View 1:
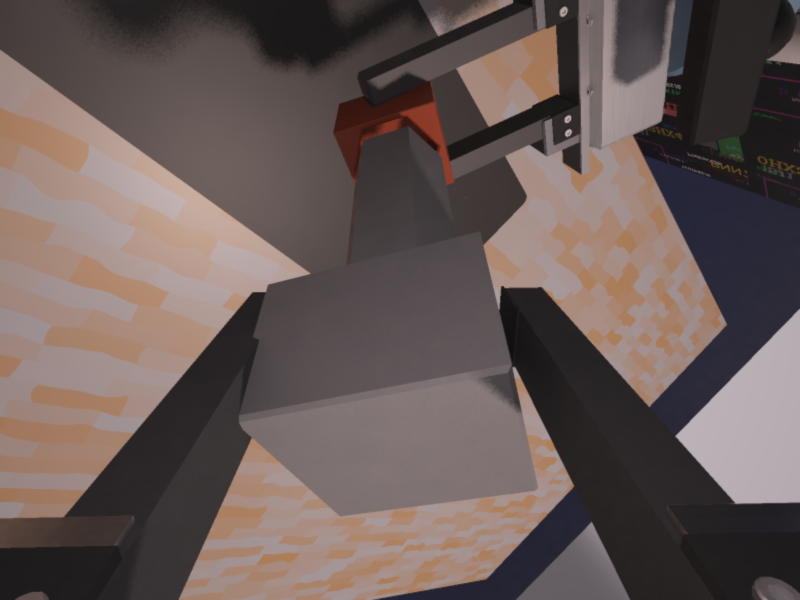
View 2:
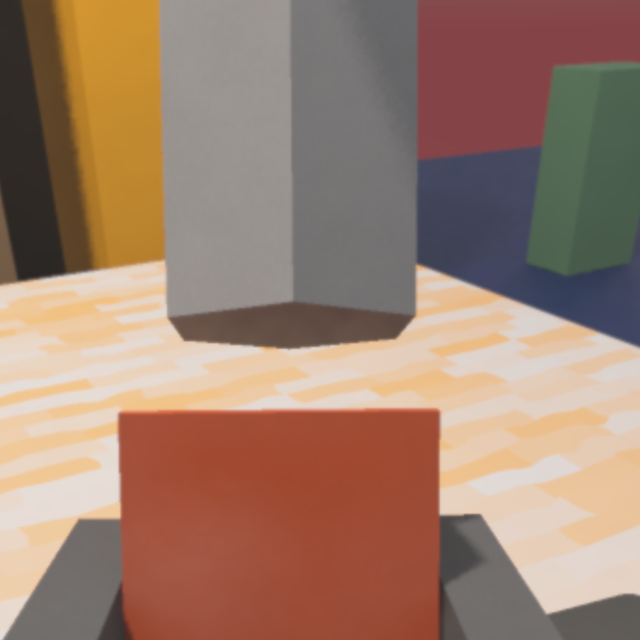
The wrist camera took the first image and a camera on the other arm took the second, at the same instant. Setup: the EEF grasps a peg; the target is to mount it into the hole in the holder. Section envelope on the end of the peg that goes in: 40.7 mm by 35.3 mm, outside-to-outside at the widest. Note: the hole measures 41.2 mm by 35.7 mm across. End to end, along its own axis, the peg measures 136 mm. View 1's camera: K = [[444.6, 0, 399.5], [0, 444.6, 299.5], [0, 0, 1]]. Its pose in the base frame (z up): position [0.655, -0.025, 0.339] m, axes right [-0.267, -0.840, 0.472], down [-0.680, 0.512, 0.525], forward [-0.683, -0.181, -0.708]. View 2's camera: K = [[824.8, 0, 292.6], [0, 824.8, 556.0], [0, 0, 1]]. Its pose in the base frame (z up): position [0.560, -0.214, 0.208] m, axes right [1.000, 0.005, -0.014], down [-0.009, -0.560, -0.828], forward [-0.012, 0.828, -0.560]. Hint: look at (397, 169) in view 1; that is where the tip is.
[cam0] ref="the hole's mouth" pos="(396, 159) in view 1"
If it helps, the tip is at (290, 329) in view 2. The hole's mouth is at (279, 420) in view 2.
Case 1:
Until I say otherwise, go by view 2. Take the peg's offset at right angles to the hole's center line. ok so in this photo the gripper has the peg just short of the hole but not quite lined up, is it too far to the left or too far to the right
too far to the right

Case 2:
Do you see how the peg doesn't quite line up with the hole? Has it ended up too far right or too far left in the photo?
It's ended up too far right.

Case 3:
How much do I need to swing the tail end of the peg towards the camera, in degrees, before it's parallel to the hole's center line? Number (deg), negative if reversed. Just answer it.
+0.1

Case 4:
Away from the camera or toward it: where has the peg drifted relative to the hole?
Toward it
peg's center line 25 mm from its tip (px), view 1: (398, 199)
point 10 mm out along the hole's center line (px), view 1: (396, 169)
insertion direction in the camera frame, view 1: [-0.02, -0.71, 0.71]
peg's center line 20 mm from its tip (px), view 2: (289, 194)
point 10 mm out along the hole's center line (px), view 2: (278, 355)
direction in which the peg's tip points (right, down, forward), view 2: [0.01, 1.00, 0.10]
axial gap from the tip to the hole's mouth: 13.9 mm
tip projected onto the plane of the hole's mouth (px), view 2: (291, 420)
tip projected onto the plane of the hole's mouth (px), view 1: (397, 154)
